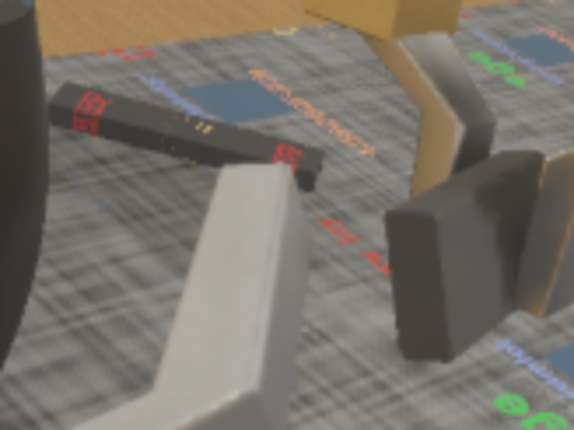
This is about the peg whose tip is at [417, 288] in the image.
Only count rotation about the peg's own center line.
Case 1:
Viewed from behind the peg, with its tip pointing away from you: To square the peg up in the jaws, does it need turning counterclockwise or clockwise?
Counterclockwise

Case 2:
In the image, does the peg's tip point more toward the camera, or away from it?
Toward

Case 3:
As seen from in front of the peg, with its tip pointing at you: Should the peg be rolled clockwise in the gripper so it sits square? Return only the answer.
Yes

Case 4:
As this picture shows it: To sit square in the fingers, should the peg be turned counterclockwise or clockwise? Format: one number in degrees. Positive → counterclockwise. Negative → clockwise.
-18

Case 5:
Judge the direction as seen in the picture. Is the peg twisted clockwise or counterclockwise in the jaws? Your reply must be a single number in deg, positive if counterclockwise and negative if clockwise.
18
